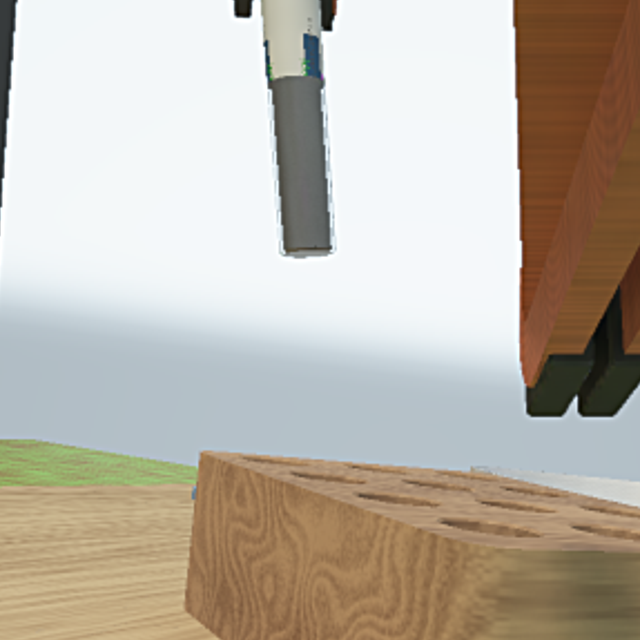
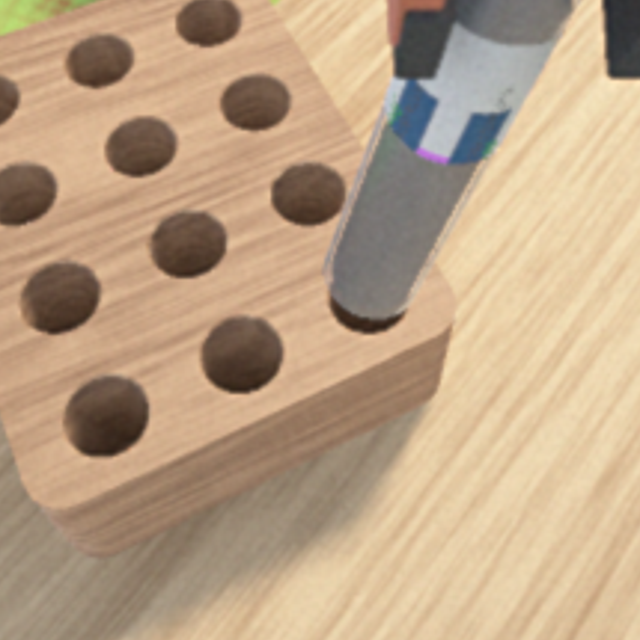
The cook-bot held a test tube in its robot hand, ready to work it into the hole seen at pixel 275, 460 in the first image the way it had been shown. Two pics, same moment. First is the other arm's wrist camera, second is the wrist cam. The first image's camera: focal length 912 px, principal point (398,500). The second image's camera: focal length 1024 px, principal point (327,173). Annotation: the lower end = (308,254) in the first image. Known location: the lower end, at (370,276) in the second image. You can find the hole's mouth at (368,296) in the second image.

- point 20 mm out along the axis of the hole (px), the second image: (370,262)
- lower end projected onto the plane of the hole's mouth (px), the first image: (285,454)
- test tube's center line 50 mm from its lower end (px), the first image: (297,103)
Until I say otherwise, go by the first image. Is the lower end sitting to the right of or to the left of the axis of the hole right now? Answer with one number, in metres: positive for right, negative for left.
0.003
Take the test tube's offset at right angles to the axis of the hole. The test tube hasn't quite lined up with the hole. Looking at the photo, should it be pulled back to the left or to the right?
It should be pulled back to the left.
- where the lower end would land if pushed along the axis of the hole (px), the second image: (362,402)
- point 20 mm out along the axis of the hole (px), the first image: (282,398)
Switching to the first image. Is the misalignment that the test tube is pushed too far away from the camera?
Yes
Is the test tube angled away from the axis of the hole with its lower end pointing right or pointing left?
right
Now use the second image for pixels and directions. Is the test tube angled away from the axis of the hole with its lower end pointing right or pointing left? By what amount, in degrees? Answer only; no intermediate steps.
left, 11°
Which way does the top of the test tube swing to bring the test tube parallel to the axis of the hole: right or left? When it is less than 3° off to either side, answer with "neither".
left
